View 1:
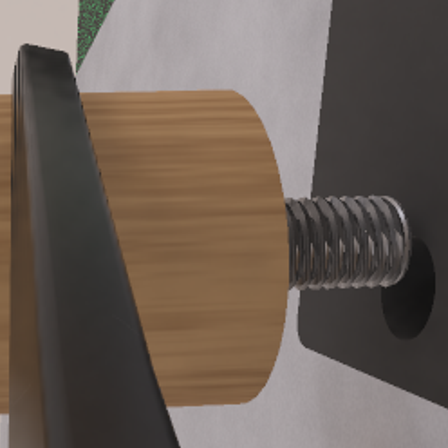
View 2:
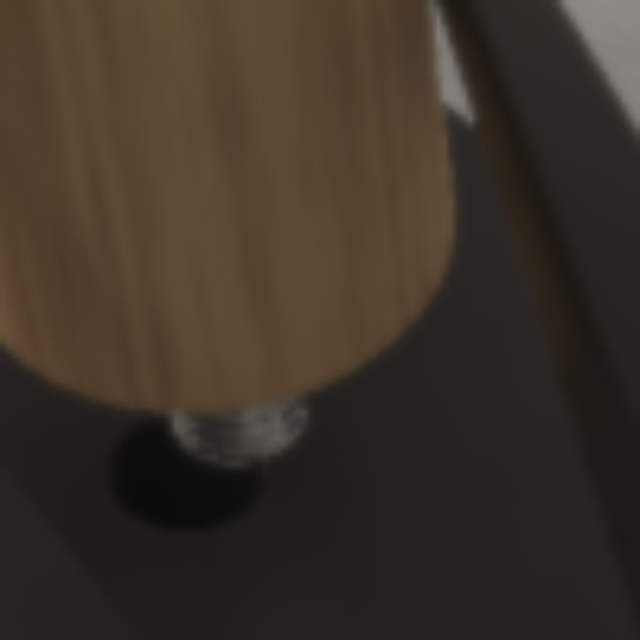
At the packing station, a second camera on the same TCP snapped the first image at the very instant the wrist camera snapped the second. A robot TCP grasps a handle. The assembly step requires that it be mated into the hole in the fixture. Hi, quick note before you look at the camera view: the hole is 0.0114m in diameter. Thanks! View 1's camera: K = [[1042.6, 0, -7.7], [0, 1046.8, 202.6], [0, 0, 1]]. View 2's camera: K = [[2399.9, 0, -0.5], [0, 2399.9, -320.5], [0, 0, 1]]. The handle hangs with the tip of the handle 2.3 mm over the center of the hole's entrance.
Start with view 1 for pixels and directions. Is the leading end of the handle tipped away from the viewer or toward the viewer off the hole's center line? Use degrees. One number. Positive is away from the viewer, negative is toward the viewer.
1

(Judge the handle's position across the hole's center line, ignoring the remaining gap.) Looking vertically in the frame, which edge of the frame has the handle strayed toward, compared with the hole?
The top edge

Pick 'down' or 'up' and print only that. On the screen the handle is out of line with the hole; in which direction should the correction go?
down

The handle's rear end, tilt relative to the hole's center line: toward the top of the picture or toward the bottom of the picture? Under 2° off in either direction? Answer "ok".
Down

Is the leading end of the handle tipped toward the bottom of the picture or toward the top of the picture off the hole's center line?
Up
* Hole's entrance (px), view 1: (406, 287)
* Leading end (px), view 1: (390, 240)
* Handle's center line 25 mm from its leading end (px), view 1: (166, 248)
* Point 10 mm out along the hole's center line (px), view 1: (318, 279)
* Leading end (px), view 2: (239, 414)
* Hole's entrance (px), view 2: (186, 470)
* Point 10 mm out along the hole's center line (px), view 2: (181, 360)
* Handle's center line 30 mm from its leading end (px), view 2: (186, 93)
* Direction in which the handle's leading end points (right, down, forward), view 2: [0.17, 0.85, 0.50]
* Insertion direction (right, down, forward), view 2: [0.07, 0.90, 0.44]
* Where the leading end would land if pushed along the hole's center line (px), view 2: (240, 438)
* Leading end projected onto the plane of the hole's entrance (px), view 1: (409, 242)

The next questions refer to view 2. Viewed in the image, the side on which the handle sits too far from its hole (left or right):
Right

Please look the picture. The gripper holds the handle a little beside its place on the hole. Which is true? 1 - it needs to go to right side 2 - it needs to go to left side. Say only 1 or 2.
2

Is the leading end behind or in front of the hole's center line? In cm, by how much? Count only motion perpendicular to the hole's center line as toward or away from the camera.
Behind, 0.3 cm
